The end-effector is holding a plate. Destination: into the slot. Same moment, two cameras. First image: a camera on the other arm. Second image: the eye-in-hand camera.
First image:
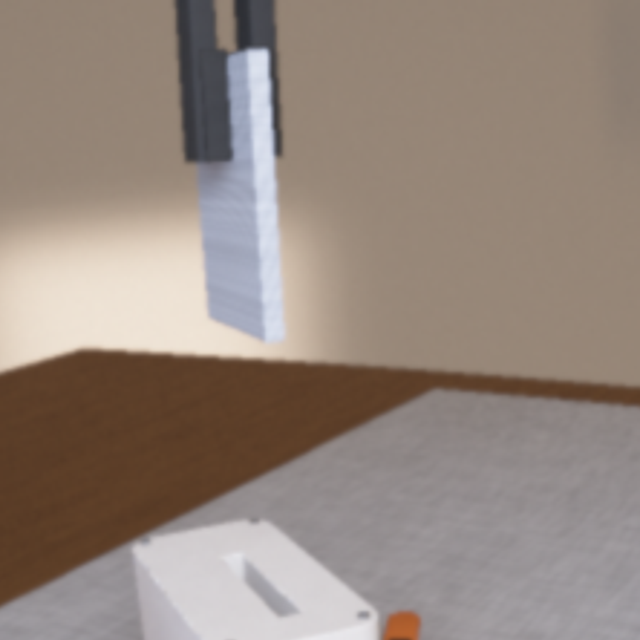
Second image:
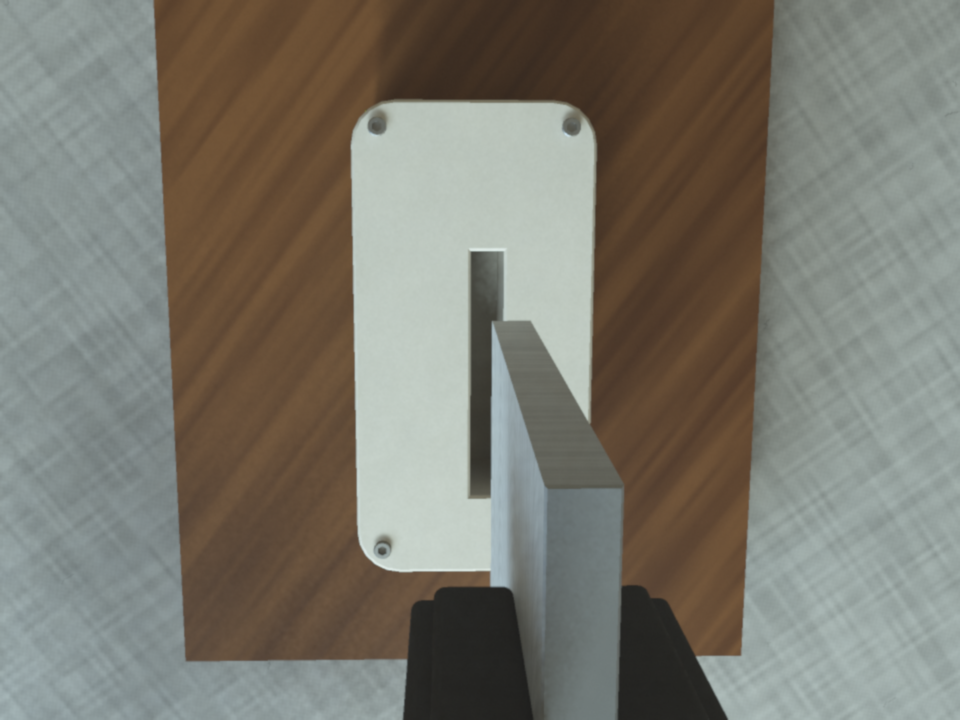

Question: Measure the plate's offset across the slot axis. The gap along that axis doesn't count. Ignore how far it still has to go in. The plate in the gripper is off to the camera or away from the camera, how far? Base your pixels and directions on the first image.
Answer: To the camera, 2.4 mm.

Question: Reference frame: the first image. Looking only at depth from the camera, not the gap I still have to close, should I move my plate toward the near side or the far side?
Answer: Toward the far side.
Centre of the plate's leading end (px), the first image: [243, 328]
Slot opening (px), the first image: [259, 582]
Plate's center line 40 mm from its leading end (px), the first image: [233, 190]
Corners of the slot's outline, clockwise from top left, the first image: [221, 557], [241, 553], [303, 611], [280, 617]
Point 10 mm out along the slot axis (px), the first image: [257, 553]
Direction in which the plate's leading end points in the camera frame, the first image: [0.05, 0.96, 0.28]
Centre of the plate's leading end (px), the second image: [509, 502]
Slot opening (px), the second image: [486, 376]
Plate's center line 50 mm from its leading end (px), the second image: [541, 662]
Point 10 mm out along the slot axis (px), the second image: [488, 385]
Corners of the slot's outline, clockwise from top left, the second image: [470, 251], [504, 251], [502, 496], [470, 496]
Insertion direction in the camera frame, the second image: [-0.03, -0.18, 0.98]
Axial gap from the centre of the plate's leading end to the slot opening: 80.2 mm
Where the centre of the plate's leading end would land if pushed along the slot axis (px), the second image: [487, 387]
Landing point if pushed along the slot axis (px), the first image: [262, 585]

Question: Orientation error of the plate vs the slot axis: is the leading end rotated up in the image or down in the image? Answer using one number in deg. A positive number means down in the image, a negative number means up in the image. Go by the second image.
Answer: 0
